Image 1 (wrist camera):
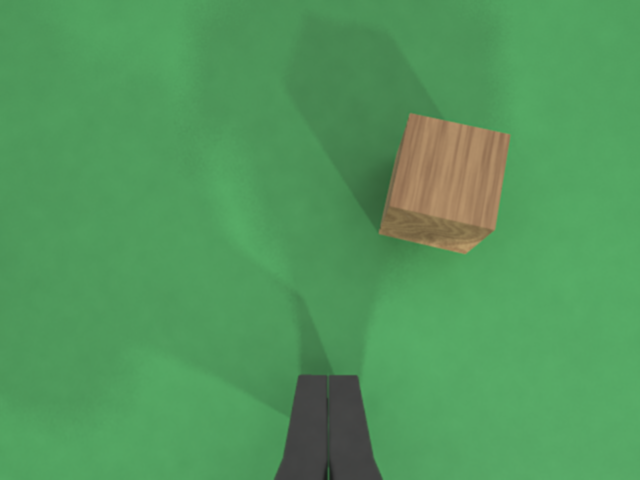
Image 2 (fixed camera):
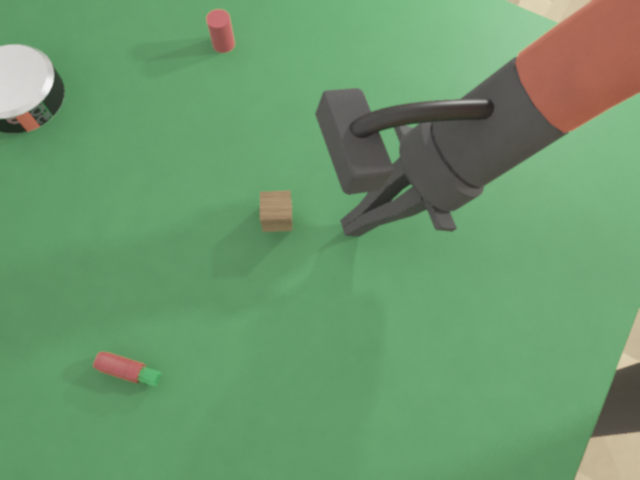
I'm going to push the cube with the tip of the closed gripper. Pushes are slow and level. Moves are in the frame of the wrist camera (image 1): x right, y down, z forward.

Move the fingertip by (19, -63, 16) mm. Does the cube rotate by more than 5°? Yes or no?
Yes

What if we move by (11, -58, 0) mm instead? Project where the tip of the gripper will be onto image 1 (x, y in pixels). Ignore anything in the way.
(370, 186)

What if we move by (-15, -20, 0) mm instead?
(273, 328)

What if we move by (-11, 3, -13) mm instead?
(282, 433)
